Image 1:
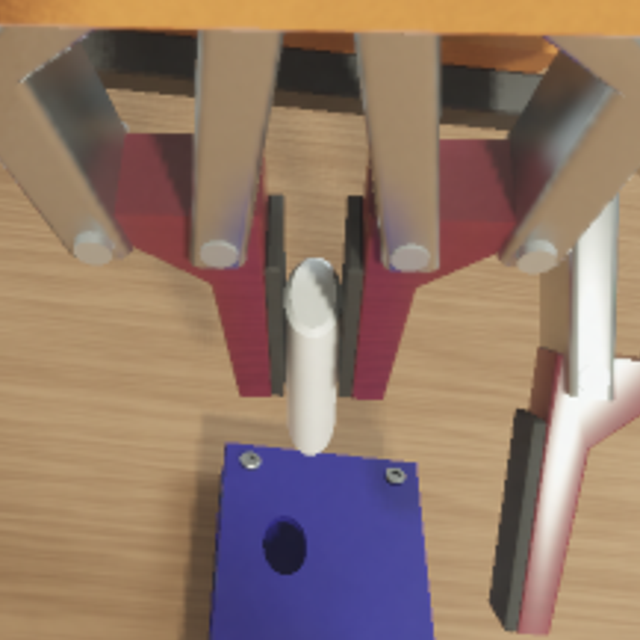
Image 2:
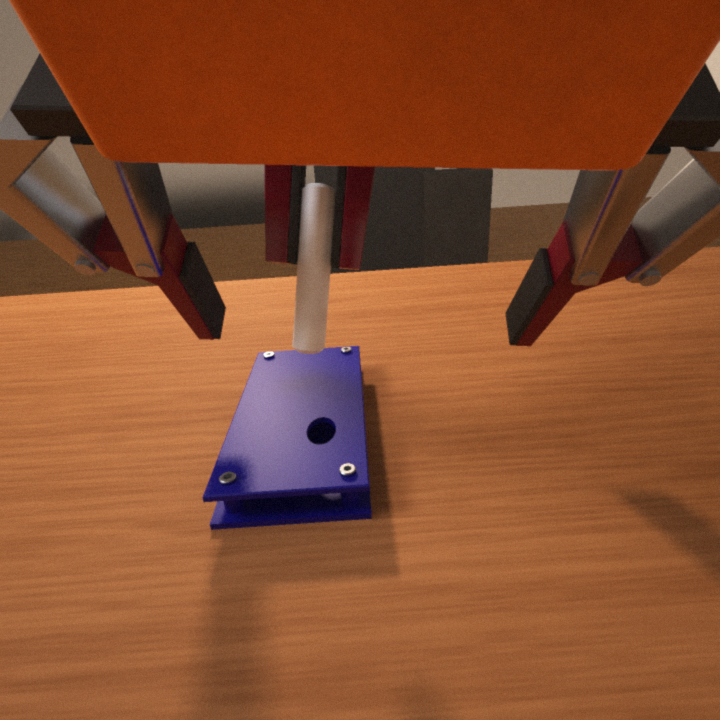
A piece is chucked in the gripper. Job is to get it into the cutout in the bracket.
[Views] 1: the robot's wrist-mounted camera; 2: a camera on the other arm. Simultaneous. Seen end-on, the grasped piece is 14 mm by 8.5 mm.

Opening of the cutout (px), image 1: [285, 544]
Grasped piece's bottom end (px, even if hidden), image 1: [310, 421]
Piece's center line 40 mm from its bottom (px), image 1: [313, 296]
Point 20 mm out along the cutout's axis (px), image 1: [301, 482]
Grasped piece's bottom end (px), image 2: [308, 350]
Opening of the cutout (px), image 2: [321, 430]
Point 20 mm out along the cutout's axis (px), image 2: [314, 371]
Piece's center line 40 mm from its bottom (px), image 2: [319, 191]
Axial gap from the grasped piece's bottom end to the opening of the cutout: 30 mm
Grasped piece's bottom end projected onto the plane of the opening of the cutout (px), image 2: [319, 442]
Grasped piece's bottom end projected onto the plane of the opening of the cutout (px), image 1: [286, 519]

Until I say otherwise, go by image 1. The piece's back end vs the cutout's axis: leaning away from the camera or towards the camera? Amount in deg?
Towards, 17.3°

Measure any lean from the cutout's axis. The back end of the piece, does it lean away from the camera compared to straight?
No

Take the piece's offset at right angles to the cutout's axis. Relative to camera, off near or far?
Far

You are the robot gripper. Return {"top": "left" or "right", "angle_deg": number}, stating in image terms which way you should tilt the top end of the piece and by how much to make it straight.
{"top": "right", "angle_deg": 5.7}

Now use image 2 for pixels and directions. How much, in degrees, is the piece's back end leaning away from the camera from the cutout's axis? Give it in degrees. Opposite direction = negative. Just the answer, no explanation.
+15.0
